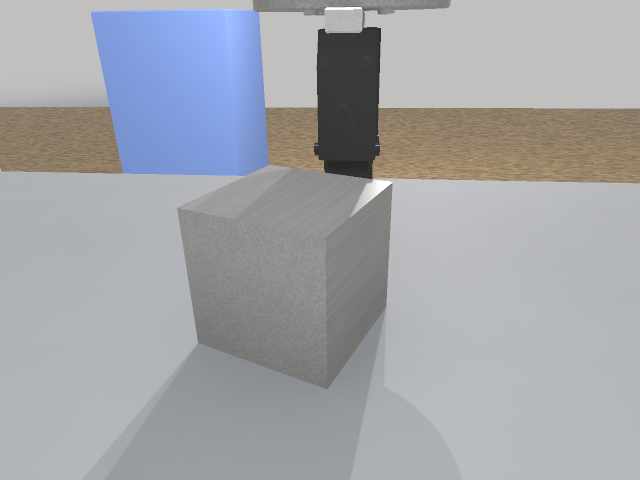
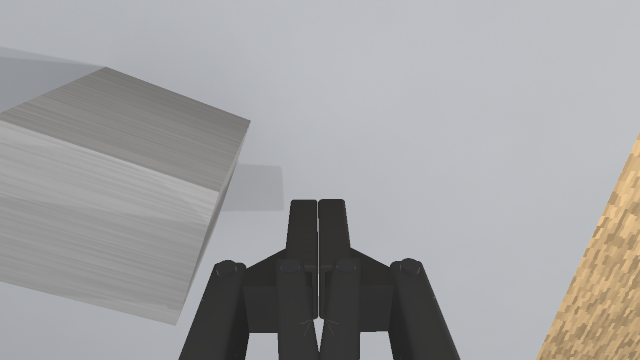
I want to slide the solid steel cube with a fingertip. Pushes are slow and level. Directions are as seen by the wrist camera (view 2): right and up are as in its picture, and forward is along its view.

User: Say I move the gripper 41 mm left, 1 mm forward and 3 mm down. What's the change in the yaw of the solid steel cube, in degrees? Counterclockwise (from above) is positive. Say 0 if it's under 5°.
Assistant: -36

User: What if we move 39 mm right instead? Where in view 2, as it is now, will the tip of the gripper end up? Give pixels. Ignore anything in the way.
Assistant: [437, 223]

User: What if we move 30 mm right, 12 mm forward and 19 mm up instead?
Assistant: [402, 167]
